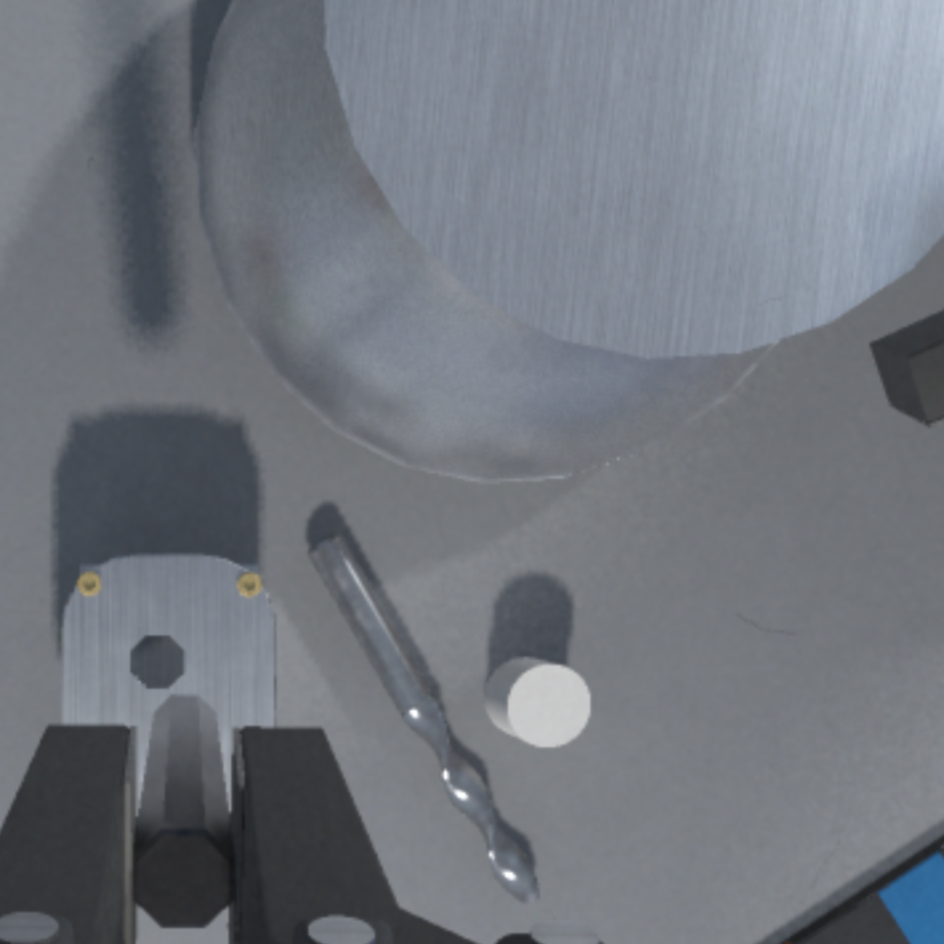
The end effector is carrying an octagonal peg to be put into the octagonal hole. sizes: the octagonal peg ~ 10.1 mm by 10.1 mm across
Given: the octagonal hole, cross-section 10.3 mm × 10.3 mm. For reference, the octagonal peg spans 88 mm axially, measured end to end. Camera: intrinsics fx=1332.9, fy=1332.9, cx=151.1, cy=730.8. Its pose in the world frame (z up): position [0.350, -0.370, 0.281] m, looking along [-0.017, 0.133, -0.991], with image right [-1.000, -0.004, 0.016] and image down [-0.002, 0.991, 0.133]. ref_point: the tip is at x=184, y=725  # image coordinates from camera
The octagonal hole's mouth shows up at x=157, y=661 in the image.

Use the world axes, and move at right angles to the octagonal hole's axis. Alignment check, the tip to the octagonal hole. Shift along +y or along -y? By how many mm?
7 mm -y
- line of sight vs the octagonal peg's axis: 10°
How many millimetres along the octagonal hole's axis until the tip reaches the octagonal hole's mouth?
Can't tell exactly from nearly end-on: roughly 18 to 44 mm. A side view would help.
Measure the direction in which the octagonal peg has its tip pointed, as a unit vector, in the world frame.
[-0.04, -0.04, -1.00]
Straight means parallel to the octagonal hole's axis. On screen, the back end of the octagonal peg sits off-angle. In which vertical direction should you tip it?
Up
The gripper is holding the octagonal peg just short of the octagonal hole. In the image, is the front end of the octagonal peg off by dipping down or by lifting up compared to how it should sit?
up
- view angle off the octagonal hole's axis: 5°
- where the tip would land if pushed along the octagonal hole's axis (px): x=176, y=698
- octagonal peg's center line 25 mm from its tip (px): x=184, y=754
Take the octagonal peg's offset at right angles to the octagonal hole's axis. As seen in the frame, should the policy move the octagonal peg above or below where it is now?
Above
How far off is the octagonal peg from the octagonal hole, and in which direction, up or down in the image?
7 mm down
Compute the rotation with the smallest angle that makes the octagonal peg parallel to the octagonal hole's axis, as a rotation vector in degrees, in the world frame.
[2, -2, 0]
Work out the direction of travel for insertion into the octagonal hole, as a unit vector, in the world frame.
[0.00, 0.00, -1.00]
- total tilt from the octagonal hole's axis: 3°
